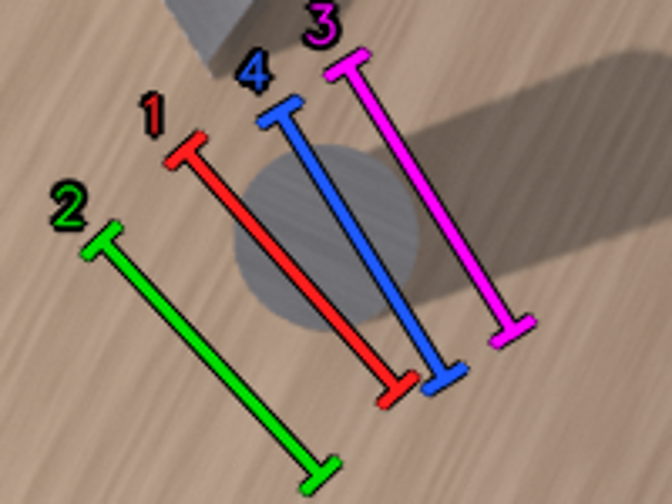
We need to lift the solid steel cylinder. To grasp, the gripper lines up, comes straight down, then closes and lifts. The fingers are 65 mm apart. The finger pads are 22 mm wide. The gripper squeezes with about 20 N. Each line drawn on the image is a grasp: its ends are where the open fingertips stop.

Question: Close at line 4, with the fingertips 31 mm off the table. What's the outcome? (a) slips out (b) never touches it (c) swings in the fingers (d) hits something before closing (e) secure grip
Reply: e
